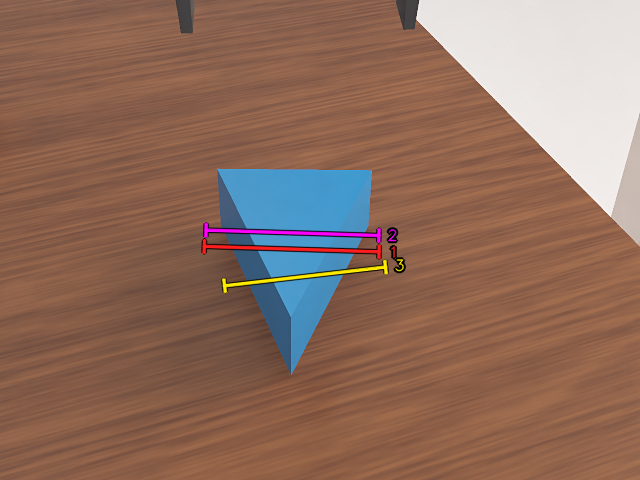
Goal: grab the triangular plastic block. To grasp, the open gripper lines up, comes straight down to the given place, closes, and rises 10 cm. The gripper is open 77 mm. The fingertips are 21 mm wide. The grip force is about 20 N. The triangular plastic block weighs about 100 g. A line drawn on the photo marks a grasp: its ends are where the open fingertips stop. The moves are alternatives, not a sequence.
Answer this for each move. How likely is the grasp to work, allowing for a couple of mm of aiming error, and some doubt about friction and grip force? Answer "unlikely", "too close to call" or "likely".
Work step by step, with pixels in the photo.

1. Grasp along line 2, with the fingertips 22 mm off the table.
Open fingertips: (206, 230) and (378, 235)
Way in: clear.
The fingers overlap it by 11 mm from their tips.
Width at the pads: 55 mm
Once gripped, the pads press on it about 20° from head-on.
Weight: about 100 g
Center of mass: (293, 242), 0 mm horizontally from the middle of where it's gripped
The pads can hold that.
Answer: likely

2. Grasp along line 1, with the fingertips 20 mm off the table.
Open fingertips: (204, 246) and (379, 251)
Way in: clear.
The fingers overlap it by 14 mm from their tips.
Width at the pads: 49 mm
Once gripped, the pads press on it about 20° from head-on.
Weight: about 100 g
Center of mass: (293, 242), 8 mm horizontally from the middle of where it's gripped
The pads can hold that.
Answer: likely
